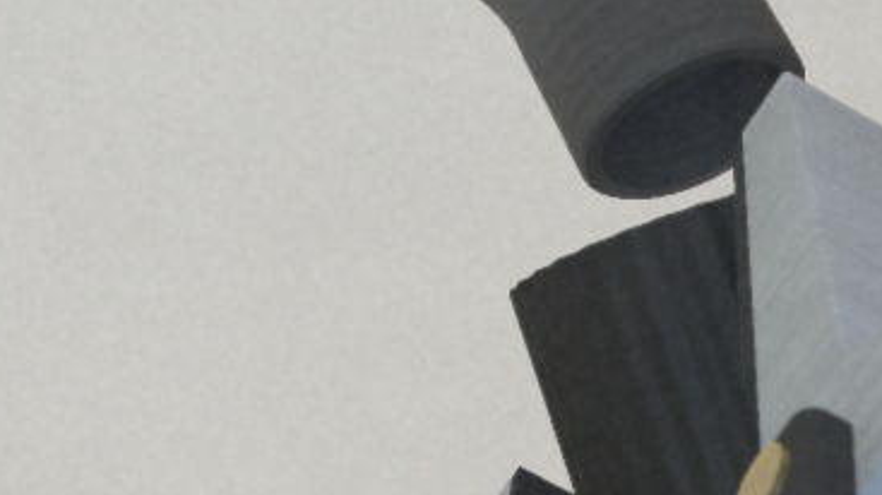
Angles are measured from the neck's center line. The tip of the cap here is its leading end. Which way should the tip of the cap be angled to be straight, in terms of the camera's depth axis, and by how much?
Away from the camera, 18°

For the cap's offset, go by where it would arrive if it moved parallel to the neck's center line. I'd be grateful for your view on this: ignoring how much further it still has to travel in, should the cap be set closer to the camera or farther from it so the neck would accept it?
farther

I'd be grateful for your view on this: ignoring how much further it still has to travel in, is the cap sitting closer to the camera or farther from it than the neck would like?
closer

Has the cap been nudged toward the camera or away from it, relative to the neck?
Toward it

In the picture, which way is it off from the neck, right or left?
left

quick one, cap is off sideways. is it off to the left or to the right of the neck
to the left

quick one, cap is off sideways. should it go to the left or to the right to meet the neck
to the right

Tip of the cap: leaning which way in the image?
Right
